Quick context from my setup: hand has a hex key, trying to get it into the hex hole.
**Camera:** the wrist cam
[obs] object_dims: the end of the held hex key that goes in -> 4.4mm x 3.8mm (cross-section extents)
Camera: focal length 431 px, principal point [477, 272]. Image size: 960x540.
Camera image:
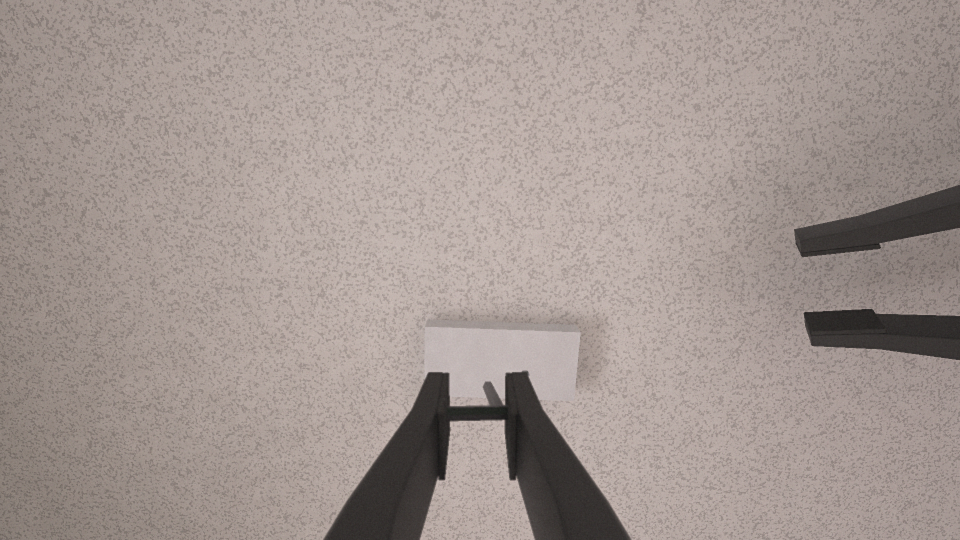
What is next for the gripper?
Tilt the hex key's tail end 6° left and 18° to the far side, pivoting on its tip. Turn it 2° clockwise, as seen from its tail end. Shift the hex key 0.0166 m right and 0.0186 m to the far side. Then push it straight in.
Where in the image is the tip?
[488, 386]
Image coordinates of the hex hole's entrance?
[524, 374]
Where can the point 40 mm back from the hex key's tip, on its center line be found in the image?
[498, 409]
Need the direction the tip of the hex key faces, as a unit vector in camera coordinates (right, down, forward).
[-0.05, 0.09, 0.99]
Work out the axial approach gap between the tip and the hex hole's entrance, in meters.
0.0422 m
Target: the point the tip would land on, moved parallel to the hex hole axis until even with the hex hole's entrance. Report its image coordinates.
[486, 344]
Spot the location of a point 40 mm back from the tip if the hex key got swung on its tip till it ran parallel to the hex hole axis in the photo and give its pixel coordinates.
[490, 451]
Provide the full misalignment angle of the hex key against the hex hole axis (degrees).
19°
